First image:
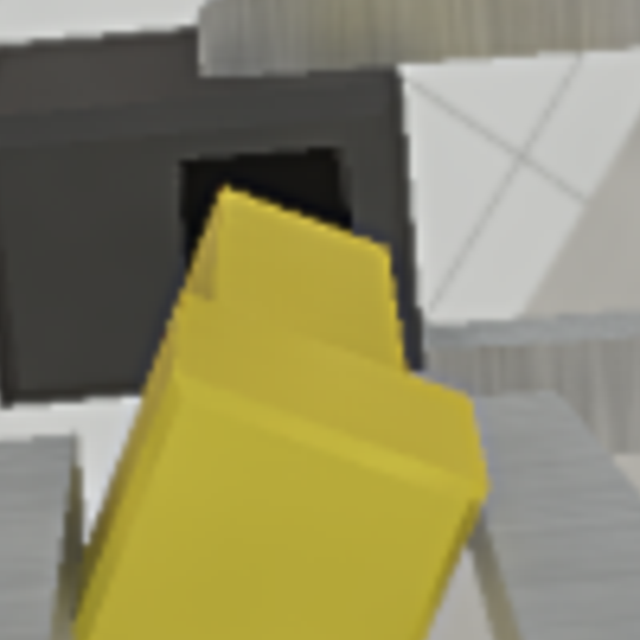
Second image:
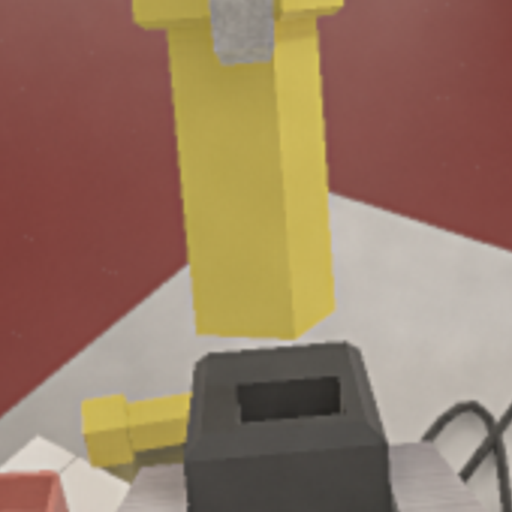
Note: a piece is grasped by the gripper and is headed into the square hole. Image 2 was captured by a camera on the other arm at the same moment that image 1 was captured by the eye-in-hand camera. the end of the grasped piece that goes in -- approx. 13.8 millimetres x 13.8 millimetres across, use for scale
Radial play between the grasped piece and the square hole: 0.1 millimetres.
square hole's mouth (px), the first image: (267, 235)
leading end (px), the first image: (273, 297)
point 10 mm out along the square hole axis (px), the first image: (271, 269)
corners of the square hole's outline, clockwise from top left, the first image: (175, 160), (345, 145), (358, 308), (190, 323)
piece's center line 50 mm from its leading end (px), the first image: (272, 544)
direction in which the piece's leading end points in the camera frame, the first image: [0.01, -0.18, 0.98]
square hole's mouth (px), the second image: (289, 398)
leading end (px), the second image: (267, 322)
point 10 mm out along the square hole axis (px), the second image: (283, 327)
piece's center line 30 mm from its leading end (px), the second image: (248, 91)
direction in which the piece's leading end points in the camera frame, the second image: [0.07, 0.97, 0.22]
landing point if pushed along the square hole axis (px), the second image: (274, 399)
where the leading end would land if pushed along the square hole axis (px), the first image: (269, 258)
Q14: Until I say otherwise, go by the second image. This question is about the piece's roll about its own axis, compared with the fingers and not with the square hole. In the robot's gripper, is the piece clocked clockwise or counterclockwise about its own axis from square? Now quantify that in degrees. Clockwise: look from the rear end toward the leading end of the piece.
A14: clockwise, 26°
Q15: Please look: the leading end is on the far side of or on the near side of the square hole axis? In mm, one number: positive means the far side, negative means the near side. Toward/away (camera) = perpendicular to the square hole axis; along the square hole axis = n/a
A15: 0.0
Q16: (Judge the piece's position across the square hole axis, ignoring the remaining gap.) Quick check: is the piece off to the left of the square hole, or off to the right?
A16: It's off to the left.
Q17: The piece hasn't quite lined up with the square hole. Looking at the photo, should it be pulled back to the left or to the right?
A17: It should be pulled back to the right.
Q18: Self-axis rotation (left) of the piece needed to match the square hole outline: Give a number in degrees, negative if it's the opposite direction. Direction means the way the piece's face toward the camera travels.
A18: -25
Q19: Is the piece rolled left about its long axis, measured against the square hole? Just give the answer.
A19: yes
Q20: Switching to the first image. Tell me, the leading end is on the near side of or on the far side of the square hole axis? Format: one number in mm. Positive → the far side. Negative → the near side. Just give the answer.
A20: +2.0
